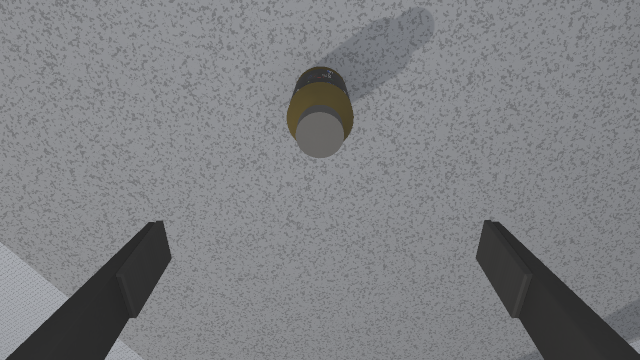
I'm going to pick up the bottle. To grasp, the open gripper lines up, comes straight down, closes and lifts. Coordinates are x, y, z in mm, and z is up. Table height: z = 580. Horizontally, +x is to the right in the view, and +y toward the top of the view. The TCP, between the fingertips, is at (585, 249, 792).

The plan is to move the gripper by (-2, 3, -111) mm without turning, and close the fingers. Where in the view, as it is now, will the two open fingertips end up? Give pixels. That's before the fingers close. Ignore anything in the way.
(236, 125) and (404, 124)

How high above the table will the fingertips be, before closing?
101 mm

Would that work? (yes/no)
yes

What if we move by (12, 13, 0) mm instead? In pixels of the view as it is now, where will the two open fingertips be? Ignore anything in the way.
(198, 203) and (526, 203)

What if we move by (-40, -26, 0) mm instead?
(70, 299) and (351, 299)

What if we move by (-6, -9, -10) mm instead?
(166, 243) and (446, 242)

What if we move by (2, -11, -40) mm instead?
(213, 206) and (442, 206)

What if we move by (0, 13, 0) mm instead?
(160, 205) and (487, 204)

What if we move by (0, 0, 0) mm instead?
(167, 238) and (479, 237)
